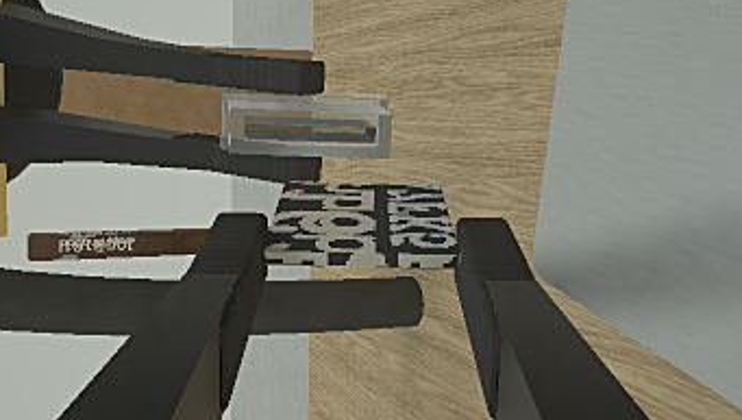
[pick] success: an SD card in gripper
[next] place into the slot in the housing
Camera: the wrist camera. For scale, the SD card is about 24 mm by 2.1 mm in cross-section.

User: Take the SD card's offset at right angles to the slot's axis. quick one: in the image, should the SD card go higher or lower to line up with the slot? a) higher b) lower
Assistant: a

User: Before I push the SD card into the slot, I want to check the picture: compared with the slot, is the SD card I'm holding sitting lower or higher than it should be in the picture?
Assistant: lower

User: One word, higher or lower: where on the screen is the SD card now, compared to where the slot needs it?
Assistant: lower

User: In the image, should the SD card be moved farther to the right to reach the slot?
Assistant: No

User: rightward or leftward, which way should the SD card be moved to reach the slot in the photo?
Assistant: leftward

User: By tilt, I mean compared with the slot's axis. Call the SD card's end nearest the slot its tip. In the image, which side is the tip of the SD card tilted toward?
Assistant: Right

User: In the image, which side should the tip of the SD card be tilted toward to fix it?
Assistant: Left

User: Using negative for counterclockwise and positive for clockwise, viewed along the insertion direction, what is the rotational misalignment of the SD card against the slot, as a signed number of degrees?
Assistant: -3°

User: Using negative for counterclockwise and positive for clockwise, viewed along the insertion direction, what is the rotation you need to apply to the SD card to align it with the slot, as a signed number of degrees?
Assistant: +3°

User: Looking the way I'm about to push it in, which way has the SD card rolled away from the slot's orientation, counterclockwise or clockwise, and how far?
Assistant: Counterclockwise, 3°.

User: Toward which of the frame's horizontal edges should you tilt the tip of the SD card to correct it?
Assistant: Toward the bottom edge

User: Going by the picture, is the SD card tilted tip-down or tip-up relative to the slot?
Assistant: tip-up
